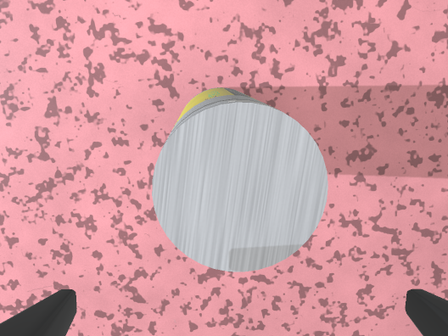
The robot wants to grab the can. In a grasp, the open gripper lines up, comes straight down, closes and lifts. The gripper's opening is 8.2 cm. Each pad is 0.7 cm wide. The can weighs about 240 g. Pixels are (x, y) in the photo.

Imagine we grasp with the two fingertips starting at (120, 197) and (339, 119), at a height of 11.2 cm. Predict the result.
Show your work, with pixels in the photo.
Way in: clear.
The fingers overlap it by 2.2 cm from their tips.
Width at the pads: 5.2 cm
Once gripped, the pads press on it about 5° from head-on.
Weight: about 240 g
Center of mass: (226, 149), 0.6 cm horizontally from the middle of where it's gripped
The pads can hold that.
Answer: It's held firmly, and lifts cleanly.
